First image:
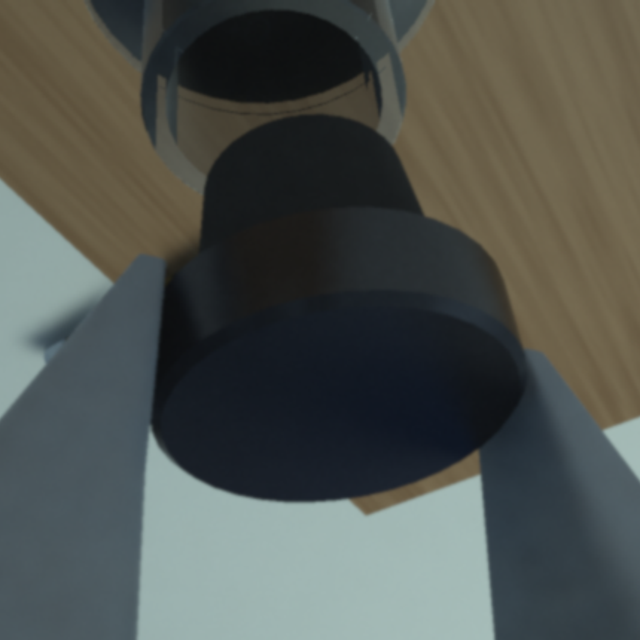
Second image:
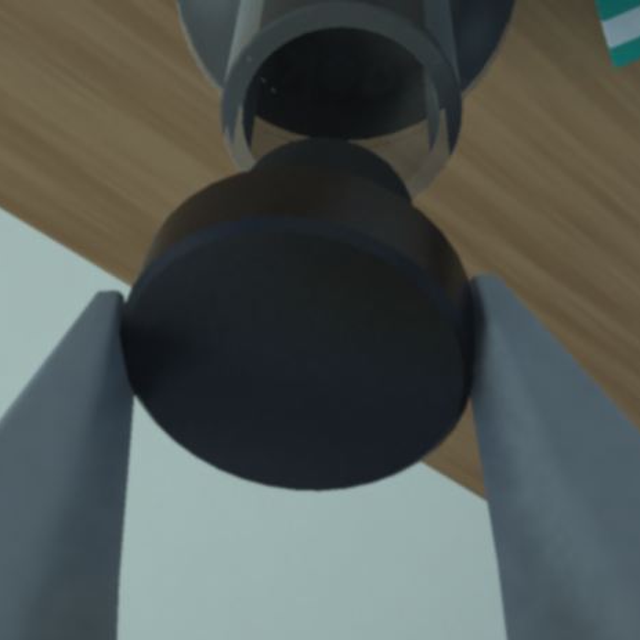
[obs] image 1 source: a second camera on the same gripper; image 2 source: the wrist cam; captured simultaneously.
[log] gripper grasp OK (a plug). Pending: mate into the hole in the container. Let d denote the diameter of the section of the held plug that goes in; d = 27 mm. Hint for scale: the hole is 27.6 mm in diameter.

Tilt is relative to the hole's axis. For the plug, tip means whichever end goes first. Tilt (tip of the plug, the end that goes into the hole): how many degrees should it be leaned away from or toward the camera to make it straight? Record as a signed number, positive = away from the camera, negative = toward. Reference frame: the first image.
5.8°

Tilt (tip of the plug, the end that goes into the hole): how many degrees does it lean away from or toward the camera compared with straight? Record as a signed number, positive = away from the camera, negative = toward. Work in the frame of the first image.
-5.8°

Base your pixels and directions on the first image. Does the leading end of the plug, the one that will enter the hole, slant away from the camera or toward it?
toward

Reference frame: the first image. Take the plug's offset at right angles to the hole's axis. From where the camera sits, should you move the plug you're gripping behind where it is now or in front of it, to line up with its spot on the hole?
Behind

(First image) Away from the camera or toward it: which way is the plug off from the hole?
toward

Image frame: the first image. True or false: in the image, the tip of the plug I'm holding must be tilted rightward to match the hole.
True

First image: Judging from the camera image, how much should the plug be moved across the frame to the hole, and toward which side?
2.6 mm toward the left

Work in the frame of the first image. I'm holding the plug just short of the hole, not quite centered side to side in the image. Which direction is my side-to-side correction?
Leftward.
